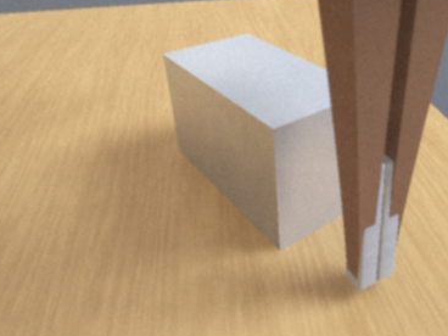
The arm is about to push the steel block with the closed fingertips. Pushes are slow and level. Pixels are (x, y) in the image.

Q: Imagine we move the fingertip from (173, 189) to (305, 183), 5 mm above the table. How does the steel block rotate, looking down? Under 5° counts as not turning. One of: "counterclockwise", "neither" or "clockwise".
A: counterclockwise
